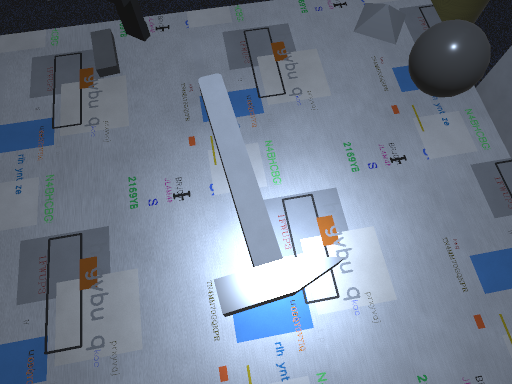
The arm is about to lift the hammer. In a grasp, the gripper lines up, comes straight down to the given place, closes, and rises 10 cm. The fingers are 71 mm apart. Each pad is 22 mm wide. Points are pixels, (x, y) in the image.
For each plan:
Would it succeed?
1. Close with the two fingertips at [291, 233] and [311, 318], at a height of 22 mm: Yes.
